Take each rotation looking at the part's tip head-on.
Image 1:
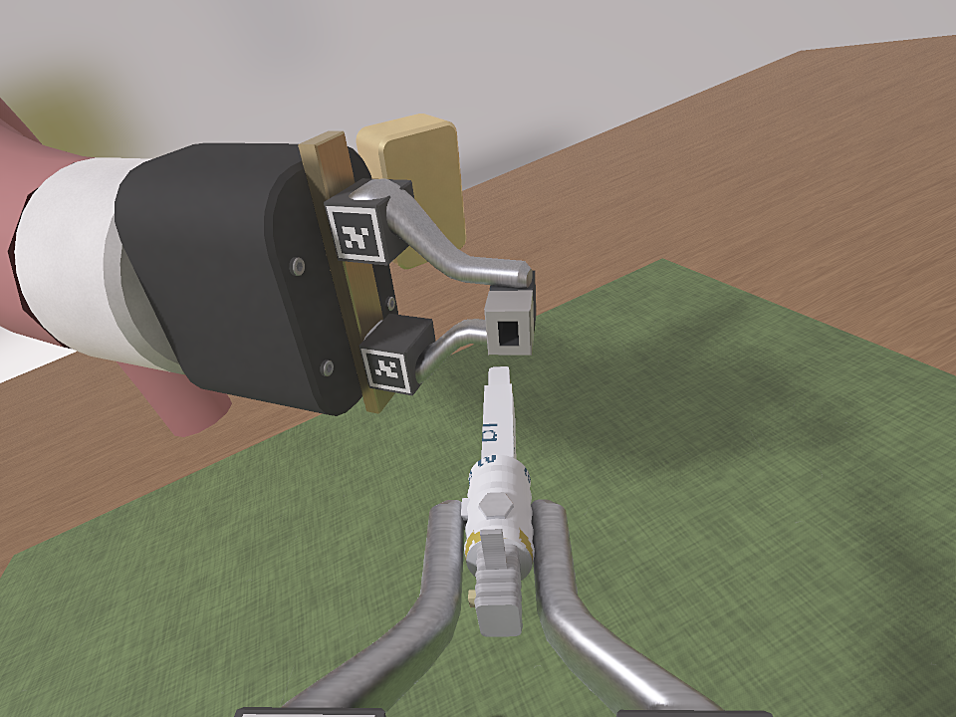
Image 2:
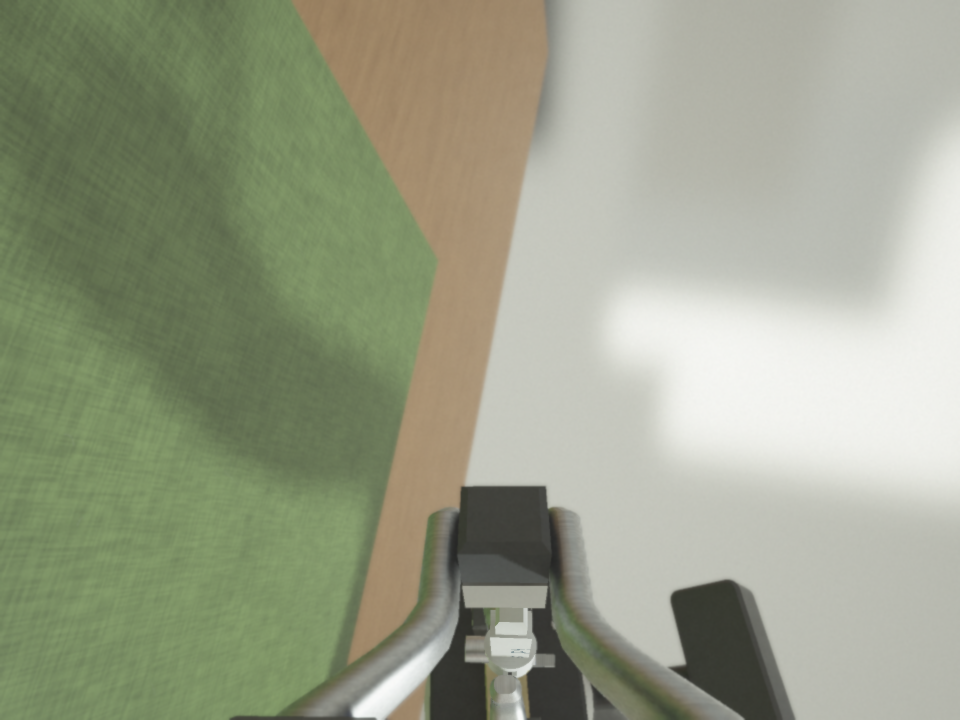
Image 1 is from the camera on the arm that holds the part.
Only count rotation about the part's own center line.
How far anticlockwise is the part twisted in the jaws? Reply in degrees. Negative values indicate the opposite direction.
-5
